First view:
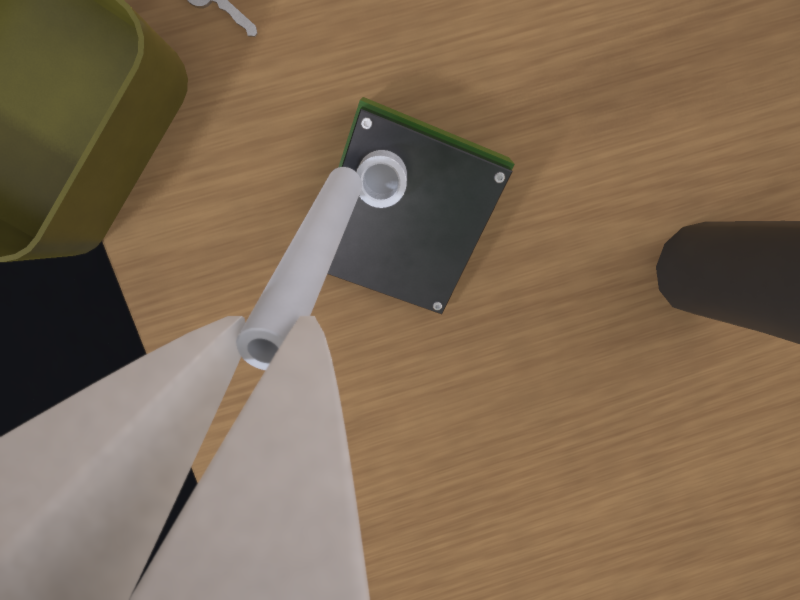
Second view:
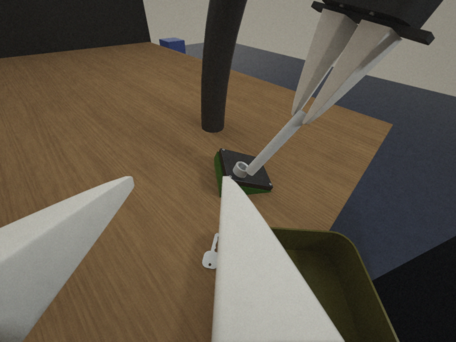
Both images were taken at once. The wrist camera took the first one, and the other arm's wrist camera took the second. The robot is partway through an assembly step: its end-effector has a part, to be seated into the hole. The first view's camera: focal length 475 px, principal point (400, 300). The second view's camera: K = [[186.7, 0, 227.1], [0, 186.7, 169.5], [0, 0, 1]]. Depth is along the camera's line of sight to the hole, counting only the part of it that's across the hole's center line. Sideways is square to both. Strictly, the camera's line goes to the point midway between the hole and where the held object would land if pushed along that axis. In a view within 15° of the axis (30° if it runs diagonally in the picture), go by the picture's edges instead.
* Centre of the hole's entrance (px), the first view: (380, 182)
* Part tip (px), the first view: (345, 183)
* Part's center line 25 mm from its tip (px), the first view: (334, 204)
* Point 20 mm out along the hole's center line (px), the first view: (377, 192)
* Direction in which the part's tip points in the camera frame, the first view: [0.10, -0.60, 0.79]
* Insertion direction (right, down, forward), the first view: [0.03, -0.47, 0.88]
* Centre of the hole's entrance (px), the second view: (243, 166)
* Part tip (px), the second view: (249, 171)
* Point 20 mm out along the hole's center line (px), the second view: (248, 158)
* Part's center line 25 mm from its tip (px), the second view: (258, 162)
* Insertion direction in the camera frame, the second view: [-0.40, 0.70, 0.59]
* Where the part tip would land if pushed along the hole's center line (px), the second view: (248, 173)
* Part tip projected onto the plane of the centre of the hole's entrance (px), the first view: (346, 181)
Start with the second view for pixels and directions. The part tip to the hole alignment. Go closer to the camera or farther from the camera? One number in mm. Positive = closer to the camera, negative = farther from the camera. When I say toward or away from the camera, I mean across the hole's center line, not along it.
-10
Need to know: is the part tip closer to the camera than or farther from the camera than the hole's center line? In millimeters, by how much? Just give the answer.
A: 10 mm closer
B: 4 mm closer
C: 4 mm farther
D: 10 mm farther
A
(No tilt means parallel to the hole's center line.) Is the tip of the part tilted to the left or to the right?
The tip is tilted to the left.
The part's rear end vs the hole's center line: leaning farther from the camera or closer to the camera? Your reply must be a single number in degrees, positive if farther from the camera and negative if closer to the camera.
5
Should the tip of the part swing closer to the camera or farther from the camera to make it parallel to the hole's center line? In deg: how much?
5 deg farther
